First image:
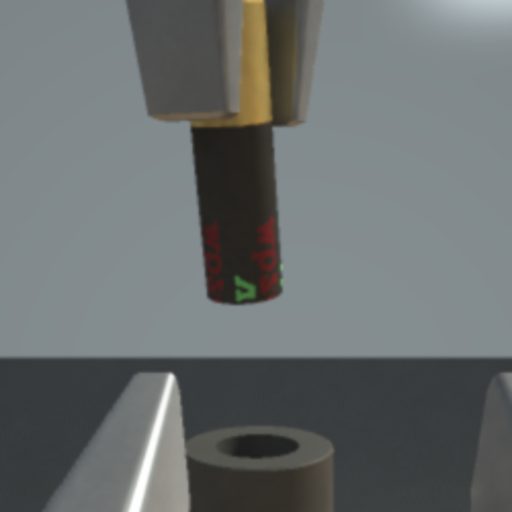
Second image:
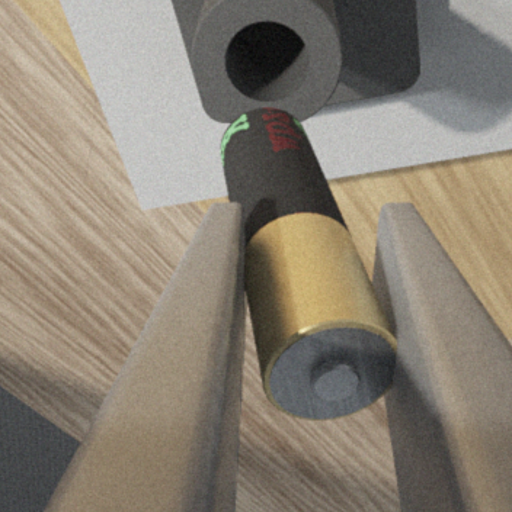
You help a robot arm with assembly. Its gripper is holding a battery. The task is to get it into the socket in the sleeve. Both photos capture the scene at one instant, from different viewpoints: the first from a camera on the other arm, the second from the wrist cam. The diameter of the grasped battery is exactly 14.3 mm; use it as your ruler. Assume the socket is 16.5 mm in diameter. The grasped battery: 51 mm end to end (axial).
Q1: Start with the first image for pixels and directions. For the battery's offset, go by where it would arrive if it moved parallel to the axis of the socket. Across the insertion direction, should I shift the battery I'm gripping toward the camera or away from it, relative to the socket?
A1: I should shift it toward the camera.

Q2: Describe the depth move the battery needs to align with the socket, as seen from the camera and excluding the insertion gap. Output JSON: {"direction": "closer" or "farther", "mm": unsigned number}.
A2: {"direction": "closer", "mm": 1.4}

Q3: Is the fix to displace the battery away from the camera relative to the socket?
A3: No

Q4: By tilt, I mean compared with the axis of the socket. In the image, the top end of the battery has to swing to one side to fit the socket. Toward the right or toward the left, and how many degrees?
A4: Toward the right, 4°

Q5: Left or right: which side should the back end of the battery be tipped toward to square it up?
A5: Right

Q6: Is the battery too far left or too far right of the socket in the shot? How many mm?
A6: Left, 2.0 mm

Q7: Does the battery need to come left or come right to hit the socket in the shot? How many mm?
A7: Right, 2.0 mm

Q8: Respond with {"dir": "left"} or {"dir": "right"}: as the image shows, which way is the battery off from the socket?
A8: {"dir": "left"}

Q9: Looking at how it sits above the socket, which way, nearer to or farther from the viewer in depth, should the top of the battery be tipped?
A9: Away from the viewer

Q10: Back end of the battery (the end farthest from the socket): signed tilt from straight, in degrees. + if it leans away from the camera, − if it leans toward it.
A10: -9°

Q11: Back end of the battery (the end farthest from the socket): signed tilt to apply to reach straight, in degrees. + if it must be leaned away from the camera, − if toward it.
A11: 9°
